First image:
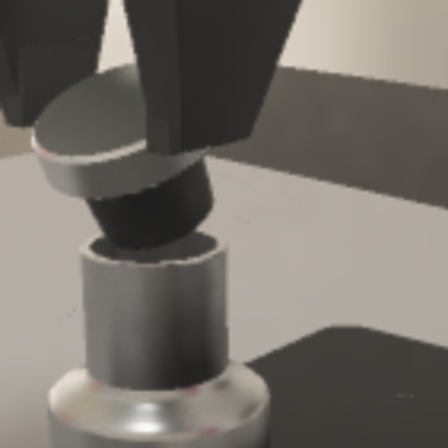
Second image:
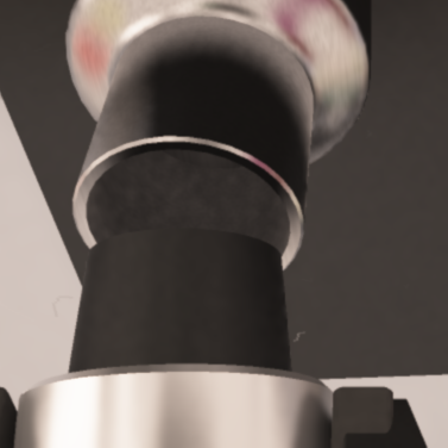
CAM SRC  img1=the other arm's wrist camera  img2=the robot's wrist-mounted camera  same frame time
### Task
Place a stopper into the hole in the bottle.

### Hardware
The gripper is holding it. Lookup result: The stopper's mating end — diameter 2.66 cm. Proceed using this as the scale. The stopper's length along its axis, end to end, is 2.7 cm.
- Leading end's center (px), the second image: [186, 259]
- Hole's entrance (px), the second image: [189, 225]
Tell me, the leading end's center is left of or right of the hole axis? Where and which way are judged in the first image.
Right
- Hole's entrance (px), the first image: [153, 244]
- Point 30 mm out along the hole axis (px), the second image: [149, 420]
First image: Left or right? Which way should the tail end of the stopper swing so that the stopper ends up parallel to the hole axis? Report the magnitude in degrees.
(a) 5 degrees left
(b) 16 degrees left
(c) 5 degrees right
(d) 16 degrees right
d
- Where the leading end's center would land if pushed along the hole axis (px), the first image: [158, 244]
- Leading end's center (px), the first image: [157, 213]
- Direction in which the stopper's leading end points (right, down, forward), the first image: [0.25, 0.76, 0.60]
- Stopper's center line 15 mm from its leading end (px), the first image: [135, 154]
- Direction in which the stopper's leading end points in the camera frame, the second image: [-0.04, -0.92, 0.39]
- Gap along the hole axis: 6.7 mm
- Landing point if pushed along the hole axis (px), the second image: [194, 221]
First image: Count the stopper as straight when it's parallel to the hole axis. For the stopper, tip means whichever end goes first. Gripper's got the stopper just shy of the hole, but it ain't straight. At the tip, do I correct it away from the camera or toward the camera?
Toward
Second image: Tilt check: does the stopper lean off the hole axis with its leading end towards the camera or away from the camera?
Towards
